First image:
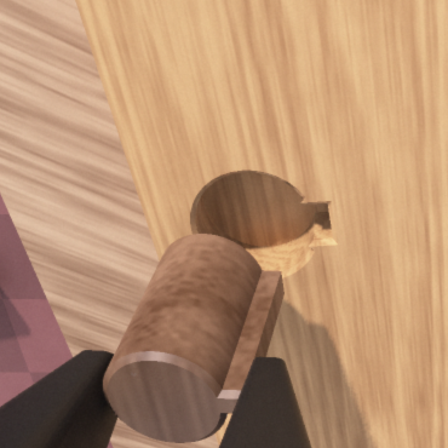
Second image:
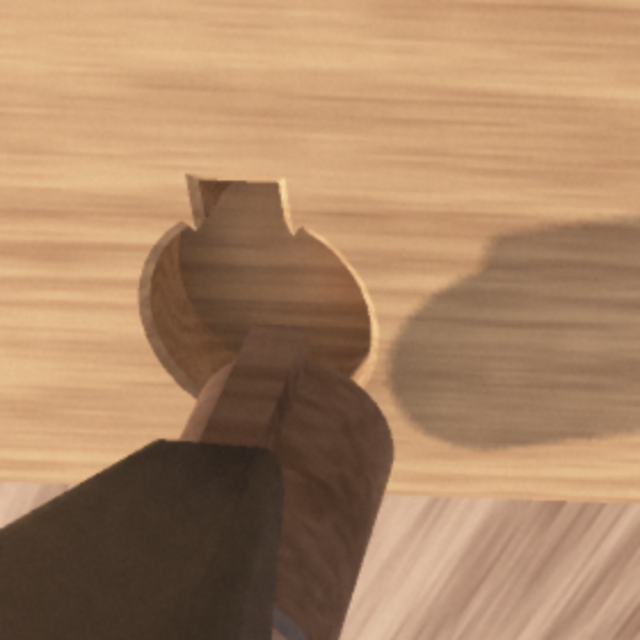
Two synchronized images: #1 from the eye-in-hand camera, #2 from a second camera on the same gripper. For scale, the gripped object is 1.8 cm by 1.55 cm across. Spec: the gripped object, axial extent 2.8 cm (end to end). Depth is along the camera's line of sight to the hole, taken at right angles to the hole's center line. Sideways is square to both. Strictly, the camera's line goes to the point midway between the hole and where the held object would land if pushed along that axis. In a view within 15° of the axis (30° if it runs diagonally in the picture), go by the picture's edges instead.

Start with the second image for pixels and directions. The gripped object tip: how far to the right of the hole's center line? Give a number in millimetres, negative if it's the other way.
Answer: 6.4
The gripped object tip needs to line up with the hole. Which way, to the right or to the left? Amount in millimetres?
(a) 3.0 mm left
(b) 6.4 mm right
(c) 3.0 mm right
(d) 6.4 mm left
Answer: d
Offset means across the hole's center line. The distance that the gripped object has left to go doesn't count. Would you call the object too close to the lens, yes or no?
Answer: No
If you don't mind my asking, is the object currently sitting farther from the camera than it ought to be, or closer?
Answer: farther
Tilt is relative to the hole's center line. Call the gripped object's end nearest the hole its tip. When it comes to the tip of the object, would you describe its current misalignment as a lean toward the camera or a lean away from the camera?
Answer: Toward
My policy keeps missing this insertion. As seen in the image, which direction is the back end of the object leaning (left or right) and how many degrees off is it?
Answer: Right, 3 degrees
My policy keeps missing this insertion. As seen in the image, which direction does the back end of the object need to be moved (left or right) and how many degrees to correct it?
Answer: Left, 3 degrees
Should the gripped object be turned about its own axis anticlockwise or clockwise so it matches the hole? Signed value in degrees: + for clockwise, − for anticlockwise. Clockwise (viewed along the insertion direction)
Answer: -3
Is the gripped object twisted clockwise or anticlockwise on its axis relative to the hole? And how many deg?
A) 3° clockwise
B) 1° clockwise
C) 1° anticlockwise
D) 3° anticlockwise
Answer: A
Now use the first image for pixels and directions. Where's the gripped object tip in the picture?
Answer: (214, 276)
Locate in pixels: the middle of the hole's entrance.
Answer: (255, 228)
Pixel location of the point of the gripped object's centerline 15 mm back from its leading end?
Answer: (190, 338)
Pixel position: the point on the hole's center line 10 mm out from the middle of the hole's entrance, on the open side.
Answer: (249, 265)
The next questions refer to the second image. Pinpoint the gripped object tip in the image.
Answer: (297, 432)
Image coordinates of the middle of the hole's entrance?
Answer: (259, 322)
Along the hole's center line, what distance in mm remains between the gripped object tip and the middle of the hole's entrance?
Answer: 6.6 mm
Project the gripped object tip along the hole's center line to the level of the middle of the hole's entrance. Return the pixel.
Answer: (316, 393)
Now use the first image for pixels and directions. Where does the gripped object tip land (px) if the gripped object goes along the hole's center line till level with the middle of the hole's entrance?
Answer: (219, 252)
